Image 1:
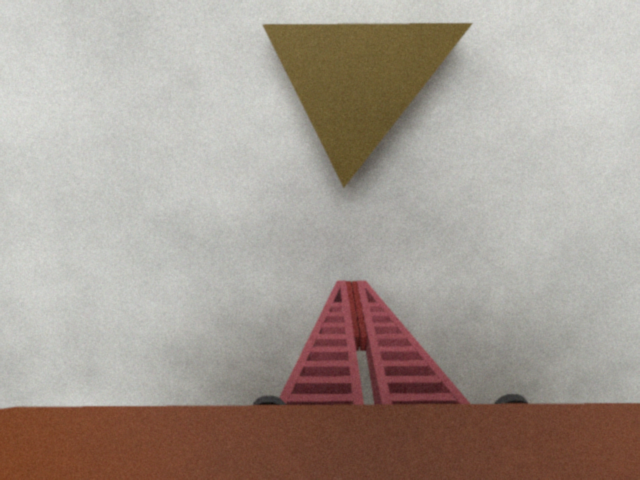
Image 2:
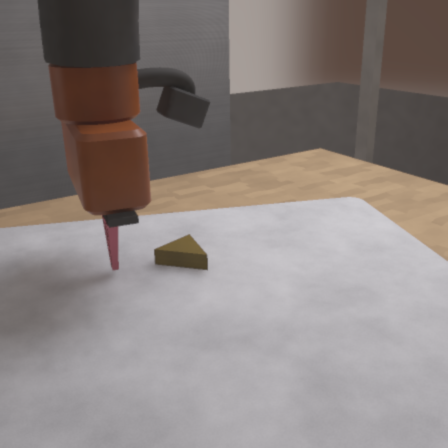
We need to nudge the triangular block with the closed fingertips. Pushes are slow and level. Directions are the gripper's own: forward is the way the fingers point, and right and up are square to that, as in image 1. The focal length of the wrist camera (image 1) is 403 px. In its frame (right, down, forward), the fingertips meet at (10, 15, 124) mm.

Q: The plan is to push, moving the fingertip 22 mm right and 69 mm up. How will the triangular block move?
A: It slides, and turns counterclockwise by about 15° (seen from above).
